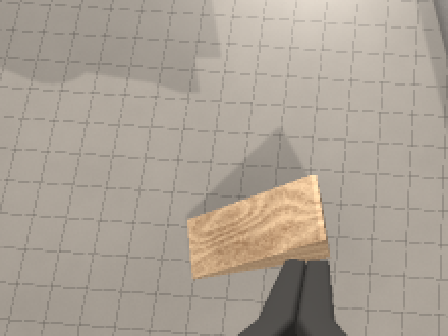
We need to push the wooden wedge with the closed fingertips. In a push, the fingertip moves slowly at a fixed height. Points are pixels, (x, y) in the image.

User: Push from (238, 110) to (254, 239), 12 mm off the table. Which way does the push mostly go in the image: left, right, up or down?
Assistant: down

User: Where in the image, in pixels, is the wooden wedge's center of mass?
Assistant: (274, 229)

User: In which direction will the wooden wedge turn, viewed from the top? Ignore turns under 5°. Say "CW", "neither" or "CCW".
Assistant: CCW
